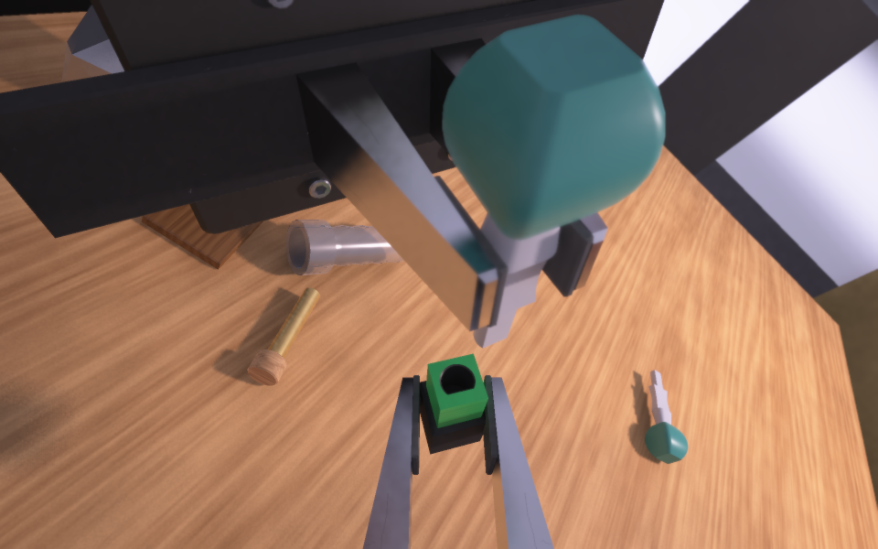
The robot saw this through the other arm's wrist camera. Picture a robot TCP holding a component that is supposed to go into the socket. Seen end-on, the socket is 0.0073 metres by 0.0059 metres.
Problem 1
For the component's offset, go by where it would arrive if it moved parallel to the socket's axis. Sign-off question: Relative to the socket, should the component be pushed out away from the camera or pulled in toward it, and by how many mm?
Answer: In toward the camera, 2.6 mm
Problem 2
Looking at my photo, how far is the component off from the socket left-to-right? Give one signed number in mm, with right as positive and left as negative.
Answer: +4.0 mm
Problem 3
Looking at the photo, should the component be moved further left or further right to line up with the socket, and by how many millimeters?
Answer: Further left, 4.0 mm
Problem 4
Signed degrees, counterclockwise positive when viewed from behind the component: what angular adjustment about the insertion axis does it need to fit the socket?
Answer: -10
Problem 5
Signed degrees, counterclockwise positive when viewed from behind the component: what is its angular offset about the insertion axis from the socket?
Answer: +10
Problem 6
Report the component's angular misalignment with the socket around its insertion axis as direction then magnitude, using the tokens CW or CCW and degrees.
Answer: CCW 10
